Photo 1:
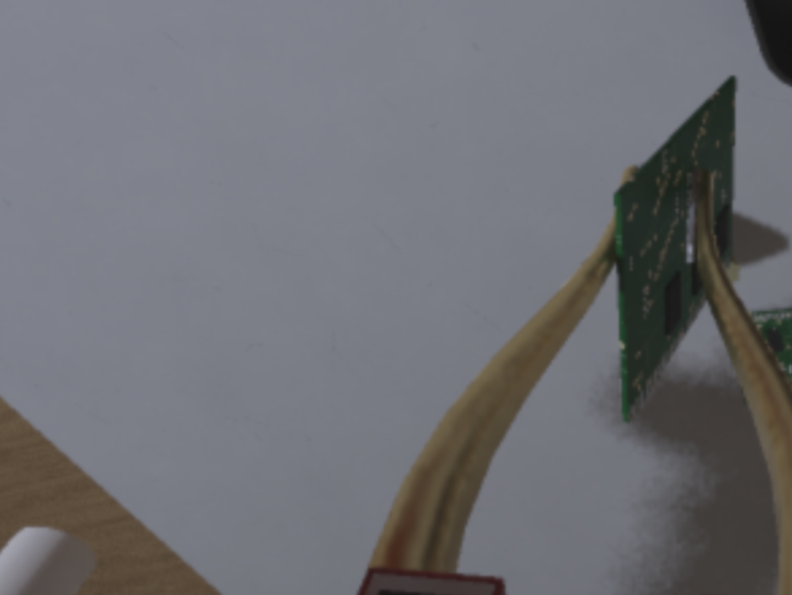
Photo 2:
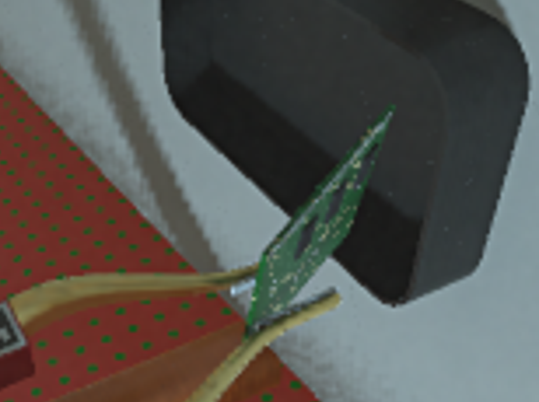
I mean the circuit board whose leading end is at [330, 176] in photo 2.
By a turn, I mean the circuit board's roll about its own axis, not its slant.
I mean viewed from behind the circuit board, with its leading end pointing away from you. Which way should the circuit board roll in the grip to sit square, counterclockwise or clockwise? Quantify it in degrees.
Counterclockwise, 25°
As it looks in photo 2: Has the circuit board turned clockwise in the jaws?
No
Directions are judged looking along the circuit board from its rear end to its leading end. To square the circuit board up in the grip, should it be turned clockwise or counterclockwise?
Counterclockwise
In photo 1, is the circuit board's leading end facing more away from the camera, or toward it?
Away
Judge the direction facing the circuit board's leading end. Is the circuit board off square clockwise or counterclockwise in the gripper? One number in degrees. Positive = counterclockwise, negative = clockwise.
25
